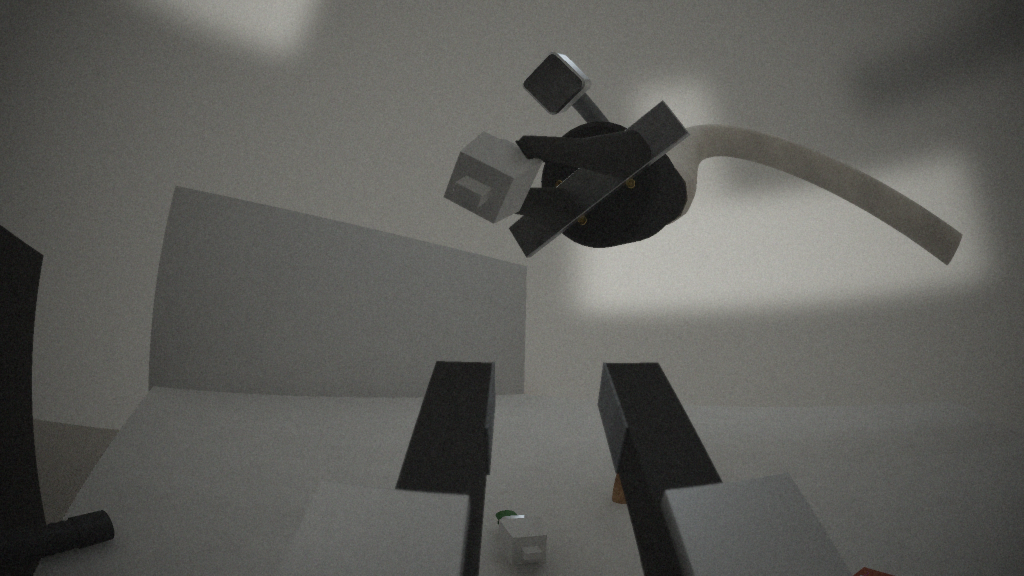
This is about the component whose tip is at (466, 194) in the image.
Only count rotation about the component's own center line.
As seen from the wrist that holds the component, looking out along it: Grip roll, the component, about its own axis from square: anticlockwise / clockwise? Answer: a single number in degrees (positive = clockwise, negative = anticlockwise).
21.4
